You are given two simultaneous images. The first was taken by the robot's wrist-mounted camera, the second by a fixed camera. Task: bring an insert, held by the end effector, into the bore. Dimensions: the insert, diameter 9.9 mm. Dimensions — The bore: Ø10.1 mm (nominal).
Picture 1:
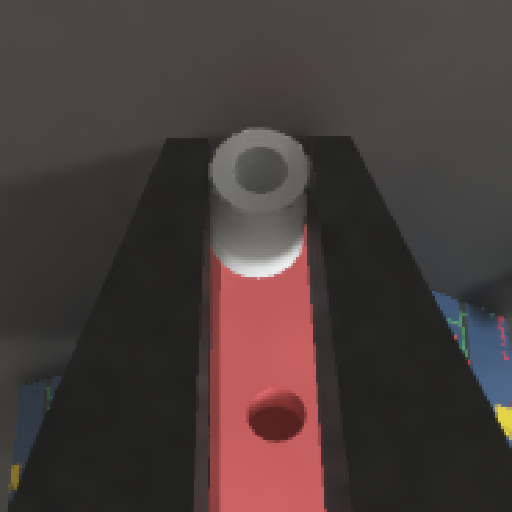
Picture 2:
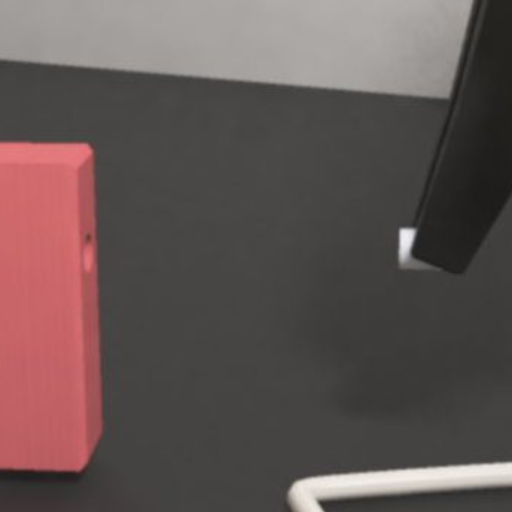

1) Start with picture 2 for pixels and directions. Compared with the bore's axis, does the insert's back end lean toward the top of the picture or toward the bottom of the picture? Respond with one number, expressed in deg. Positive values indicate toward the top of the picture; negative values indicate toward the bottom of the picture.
-1
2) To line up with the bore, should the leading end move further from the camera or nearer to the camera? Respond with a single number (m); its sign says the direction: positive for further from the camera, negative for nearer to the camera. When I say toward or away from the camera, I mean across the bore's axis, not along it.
-0.0033
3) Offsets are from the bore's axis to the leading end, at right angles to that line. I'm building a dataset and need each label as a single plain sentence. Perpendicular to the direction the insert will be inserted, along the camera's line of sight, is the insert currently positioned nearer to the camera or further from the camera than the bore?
It is positioned further from the camera.
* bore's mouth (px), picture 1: (276, 414)
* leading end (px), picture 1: (256, 236)
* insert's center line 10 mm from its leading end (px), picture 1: (259, 193)
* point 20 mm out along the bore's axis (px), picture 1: (279, 381)
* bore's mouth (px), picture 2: (88, 253)
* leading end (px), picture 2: (399, 248)
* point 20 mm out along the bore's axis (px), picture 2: (166, 254)
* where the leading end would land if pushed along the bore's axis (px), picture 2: (91, 243)
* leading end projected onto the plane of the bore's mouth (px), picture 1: (253, 423)
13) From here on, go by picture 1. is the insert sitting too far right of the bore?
no
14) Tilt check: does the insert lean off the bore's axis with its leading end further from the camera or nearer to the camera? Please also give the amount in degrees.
1 deg nearer
